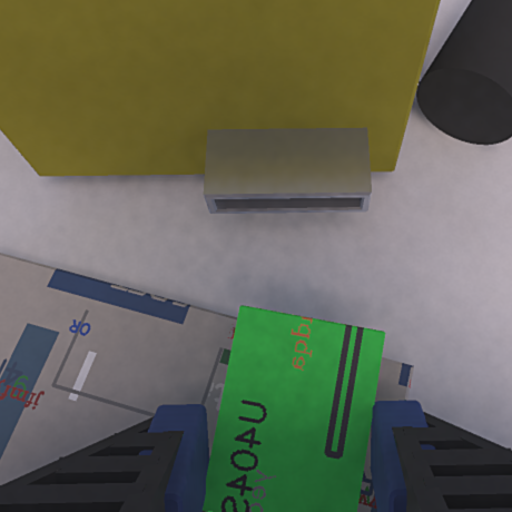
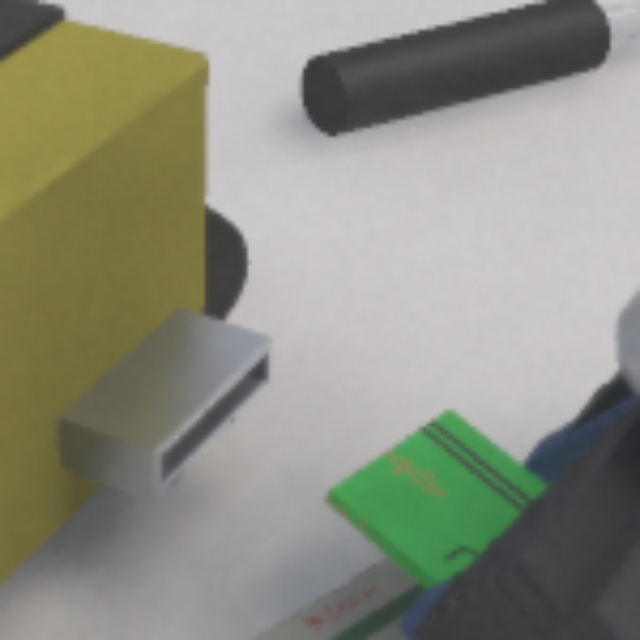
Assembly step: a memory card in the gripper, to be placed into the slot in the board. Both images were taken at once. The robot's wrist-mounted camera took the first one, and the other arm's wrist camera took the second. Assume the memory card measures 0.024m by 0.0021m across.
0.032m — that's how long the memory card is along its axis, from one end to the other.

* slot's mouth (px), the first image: [288, 204]
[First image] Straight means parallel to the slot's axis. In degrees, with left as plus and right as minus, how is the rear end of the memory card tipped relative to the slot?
+11°
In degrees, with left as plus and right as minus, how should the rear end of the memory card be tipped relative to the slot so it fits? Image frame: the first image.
-11°
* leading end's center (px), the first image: [312, 318]
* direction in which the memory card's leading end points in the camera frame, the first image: [0.18, -0.97, 0.14]
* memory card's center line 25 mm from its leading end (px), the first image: [284, 476]
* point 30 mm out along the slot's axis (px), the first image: [288, 375]
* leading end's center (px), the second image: [388, 453]
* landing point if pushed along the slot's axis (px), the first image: [310, 203]
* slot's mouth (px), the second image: [217, 417]
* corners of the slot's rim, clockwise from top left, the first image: [213, 200], [362, 198], [360, 209], [217, 210]
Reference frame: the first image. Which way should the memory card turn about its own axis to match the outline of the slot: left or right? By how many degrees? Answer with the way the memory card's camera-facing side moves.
0°
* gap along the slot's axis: 21 mm
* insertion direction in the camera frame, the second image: [-0.81, -0.25, 0.53]
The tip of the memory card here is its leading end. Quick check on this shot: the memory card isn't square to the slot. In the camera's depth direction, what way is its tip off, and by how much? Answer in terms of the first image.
Toward the camera, 18°
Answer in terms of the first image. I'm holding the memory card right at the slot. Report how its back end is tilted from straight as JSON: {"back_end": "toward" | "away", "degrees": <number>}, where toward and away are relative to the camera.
{"back_end": "away", "degrees": 18}
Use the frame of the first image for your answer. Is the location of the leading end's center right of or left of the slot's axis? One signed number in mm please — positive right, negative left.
4
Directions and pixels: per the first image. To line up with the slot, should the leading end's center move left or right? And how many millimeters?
left, 4 mm
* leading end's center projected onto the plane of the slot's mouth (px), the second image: [232, 400]
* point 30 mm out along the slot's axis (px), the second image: [446, 496]
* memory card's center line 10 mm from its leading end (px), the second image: [453, 507]
